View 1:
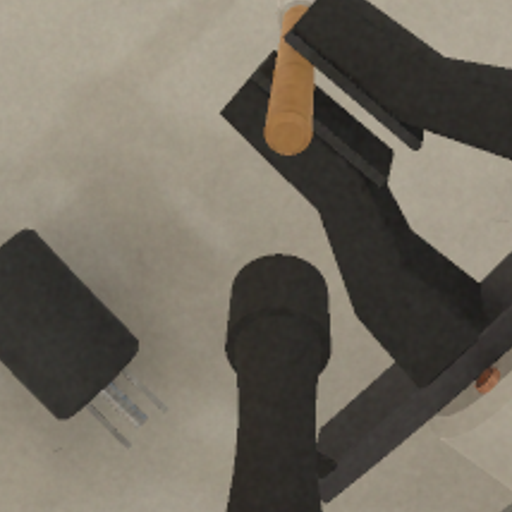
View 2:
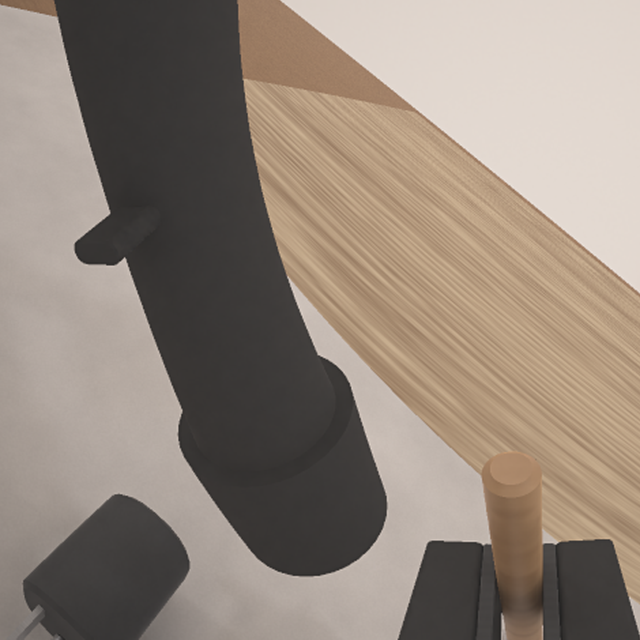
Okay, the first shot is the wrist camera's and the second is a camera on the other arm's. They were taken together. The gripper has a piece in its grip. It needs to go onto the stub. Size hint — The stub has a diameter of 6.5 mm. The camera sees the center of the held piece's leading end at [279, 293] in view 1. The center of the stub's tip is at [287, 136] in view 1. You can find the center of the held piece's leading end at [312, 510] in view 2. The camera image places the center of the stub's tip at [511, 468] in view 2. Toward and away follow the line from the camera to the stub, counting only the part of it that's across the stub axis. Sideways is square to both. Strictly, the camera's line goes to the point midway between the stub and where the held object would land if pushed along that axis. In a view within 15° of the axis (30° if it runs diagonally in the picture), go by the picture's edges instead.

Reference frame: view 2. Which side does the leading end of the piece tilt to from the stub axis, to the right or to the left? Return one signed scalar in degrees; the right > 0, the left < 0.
0
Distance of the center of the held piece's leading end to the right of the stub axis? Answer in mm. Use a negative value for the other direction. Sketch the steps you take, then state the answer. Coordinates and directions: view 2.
Leading end at [312, 510], stub at [511, 468]
Gap along the axis ≈ 7.9 mm
Pushed straight on, it lands at [337, 555]
Its miss has a component of 193.1 px to the left
Scale that way ≈ 9.85 px/mm
Offset = 193.1 / 9.85 = 19.6 mm
Final answer: -19.6
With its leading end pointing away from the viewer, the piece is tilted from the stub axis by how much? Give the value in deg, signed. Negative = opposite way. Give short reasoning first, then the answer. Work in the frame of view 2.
If it were straight, the piece would be seen about 39° from end-on
It's seen about 37° from end-on
Its tail end leans 39 - 37 = 2° toward the viewer, so its leading end points away from the viewer
Final answer: 2
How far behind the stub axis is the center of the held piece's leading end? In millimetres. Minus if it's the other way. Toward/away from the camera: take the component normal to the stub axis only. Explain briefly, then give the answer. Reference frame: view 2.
View 2: leading end at [312, 510], stub at [511, 468]
View 1: leading end at [279, 293], stub at [287, 136]
Let g be the gap along the axis, d the offset away from view 2's camera, and s the offset to the right in view 2
s ≈ -19.6 mm
In view 2 it looks -3.6 mm out along the axis: 0.62 g + 0.75 d + 0.21 s = -3.6
In view 1 it looks 1.1 mm across the axis (right is positive): -0.97 d + 0.23 s = 1.1
Solving: g = 7.8 mm, d = -5.8 mm
Final answer: -5.8
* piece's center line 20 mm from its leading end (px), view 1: [277, 385]
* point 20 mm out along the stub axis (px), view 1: [280, 206]
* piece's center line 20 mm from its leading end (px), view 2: [228, 330]
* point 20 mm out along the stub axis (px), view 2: [501, 318]
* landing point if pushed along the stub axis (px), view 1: [282, 263]
